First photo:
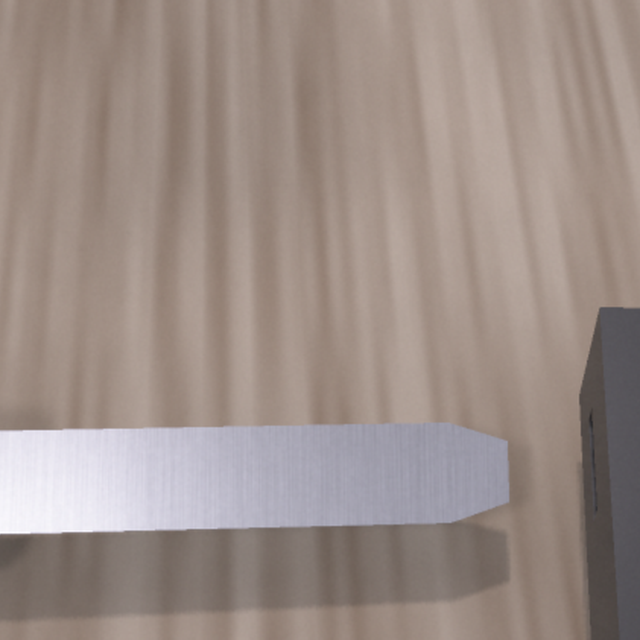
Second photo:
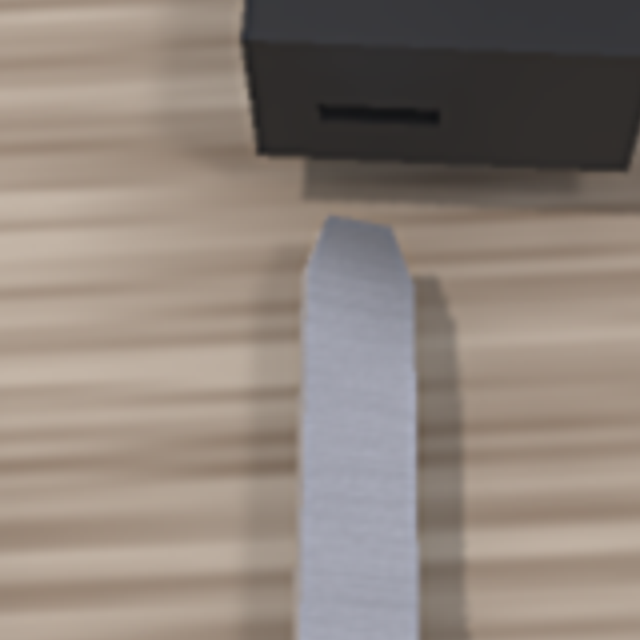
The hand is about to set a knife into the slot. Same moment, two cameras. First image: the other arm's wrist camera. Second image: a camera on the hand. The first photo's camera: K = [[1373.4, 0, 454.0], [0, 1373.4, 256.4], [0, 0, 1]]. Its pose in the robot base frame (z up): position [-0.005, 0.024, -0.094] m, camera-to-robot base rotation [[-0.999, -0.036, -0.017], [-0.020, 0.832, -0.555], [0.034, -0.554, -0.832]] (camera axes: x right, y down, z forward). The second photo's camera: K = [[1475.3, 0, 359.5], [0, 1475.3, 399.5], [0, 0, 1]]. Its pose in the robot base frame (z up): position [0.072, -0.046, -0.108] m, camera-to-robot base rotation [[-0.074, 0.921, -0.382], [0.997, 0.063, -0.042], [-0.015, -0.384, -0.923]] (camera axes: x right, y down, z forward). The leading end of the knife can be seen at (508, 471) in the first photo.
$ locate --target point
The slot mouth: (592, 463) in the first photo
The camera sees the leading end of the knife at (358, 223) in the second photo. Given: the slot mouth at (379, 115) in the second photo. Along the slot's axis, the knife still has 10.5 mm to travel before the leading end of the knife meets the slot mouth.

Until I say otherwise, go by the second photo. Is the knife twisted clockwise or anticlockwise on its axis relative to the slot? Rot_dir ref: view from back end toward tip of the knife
Clockwise

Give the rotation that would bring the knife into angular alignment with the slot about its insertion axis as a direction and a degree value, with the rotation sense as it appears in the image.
anticlockwise 21 deg

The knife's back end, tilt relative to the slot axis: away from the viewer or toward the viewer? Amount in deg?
Toward, 1°

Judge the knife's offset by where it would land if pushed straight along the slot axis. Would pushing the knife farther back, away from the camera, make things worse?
Yes

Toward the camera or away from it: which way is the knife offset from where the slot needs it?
Away

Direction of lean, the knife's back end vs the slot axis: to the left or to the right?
Right

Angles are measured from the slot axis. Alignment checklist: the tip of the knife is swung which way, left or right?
left
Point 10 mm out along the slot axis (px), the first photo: (516, 461)
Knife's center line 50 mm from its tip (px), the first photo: (132, 479)
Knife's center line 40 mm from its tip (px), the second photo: (356, 538)
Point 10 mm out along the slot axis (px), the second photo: (374, 188)
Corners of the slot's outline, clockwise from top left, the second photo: (318, 104), (440, 110), (439, 126), (319, 121)
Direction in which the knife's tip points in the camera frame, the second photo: [0.00, -0.91, 0.40]
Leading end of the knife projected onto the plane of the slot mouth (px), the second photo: (363, 148)
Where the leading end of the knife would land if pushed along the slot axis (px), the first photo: (585, 473)
